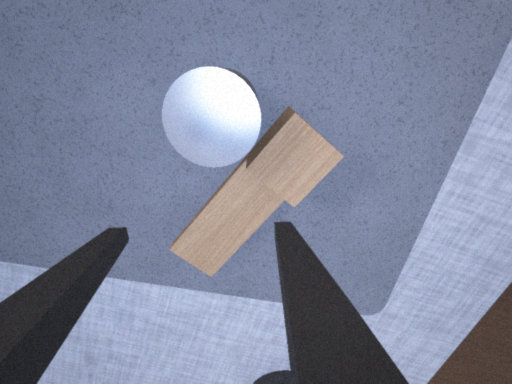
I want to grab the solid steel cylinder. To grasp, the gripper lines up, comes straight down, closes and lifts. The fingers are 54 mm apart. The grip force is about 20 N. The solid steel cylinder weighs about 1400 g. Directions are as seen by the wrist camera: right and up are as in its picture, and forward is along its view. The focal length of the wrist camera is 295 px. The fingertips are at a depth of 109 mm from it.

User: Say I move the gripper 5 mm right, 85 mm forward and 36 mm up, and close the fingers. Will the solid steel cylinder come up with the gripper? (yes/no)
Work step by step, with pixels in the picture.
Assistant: Open fingertips: [192, 160] and [274, 157]
Their height above the table: 58 mm
Way in: clear.
The fingers overlap it by 12 mm from their tips.
They meet a corner or a slope.
That's too steep for friction to hold.
Answer: no

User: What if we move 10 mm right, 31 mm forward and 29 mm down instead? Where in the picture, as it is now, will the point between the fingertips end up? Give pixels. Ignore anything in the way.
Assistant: [234, 282]

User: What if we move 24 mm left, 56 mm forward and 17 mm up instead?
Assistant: [176, 187]

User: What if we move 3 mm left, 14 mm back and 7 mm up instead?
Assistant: [182, 214]

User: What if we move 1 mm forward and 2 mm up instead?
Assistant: [201, 223]

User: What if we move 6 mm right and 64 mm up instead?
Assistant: [218, 56]

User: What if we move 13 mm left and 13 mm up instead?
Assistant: [166, 194]

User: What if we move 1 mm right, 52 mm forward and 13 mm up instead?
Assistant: [220, 193]

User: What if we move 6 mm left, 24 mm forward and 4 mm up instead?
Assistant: [197, 215]
